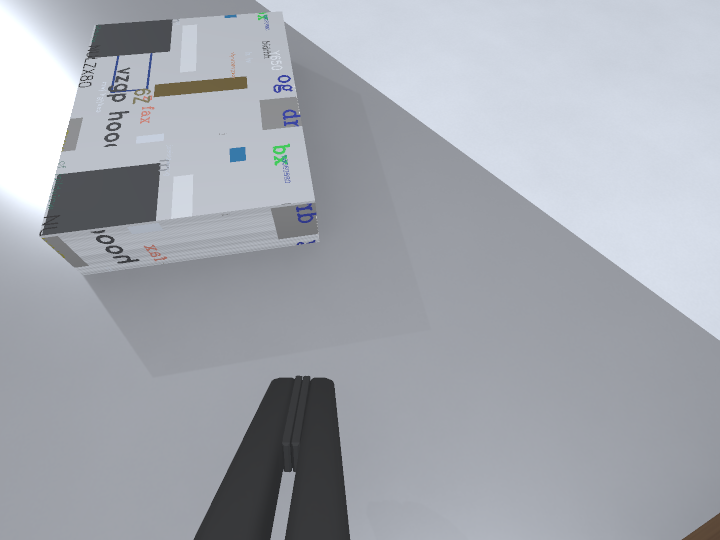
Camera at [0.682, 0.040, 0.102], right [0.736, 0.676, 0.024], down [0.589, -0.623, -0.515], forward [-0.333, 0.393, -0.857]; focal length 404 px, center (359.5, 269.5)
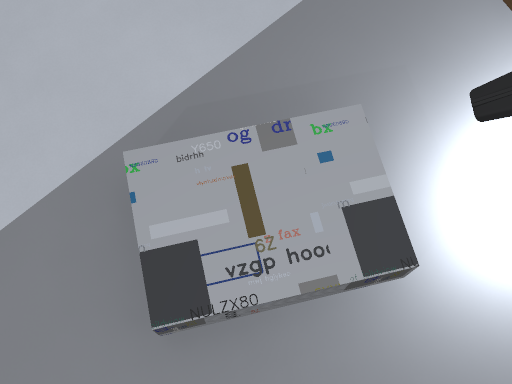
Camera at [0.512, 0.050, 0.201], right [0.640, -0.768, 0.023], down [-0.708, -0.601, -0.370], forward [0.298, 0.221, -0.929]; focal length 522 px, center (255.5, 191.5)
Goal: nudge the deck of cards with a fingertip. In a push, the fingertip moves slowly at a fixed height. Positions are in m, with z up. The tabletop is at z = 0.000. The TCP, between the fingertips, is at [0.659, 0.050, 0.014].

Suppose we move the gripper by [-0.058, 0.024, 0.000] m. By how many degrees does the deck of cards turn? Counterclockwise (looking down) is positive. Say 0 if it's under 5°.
0

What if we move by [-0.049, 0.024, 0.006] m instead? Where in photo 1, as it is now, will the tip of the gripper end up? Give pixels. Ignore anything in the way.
[241, 188]

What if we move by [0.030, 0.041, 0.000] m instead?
[523, 347]
